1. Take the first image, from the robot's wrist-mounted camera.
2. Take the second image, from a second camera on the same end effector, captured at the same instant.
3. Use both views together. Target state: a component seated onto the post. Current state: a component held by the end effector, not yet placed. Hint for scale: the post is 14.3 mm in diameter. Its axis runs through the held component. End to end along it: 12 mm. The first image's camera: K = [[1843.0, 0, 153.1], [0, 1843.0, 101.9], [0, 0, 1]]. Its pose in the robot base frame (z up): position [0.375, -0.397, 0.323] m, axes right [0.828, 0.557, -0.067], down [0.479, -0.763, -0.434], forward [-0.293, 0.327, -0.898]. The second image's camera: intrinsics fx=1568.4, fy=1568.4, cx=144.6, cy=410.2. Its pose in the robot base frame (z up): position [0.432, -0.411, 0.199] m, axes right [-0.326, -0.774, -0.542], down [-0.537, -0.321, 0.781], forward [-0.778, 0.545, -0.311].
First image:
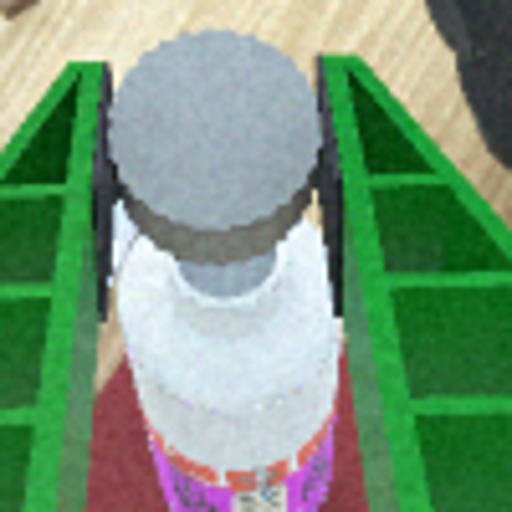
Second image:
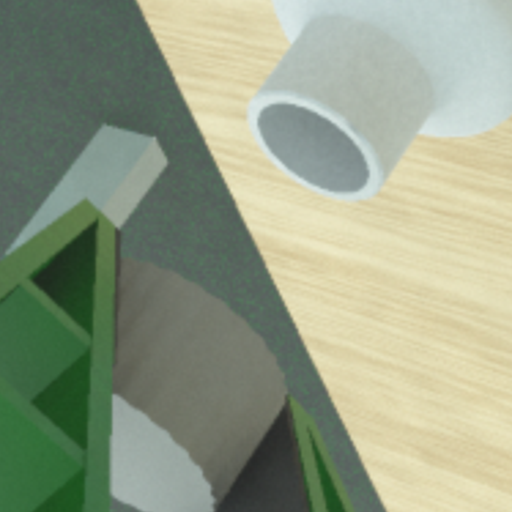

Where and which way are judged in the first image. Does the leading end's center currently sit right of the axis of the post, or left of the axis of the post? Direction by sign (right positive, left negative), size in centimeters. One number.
0.0
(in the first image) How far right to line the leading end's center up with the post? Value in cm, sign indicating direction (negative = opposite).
0.0
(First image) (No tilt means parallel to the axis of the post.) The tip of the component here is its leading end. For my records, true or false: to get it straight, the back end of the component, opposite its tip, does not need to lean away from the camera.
False
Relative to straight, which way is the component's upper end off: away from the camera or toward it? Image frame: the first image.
Its upper end is off toward the camera.
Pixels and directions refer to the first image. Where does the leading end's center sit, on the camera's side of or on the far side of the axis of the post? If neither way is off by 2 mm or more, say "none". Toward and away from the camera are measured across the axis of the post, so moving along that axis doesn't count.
none
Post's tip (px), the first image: (225, 249)
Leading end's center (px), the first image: (215, 169)
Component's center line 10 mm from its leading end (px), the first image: (214, 134)
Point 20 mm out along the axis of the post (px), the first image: (219, 179)
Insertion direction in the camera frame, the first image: [0.07, 0.43, 0.90]
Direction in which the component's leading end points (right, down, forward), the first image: [0.04, 0.37, 0.93]
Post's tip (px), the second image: (312, 149)
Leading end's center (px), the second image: (182, 340)
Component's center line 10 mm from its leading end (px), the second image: (121, 428)
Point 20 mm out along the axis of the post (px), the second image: (195, 316)
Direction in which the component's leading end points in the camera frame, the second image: [0.53, -0.76, 0.38]
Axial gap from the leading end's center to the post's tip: 2.2 cm
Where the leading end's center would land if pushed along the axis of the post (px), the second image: (314, 151)
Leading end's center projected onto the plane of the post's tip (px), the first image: (222, 248)
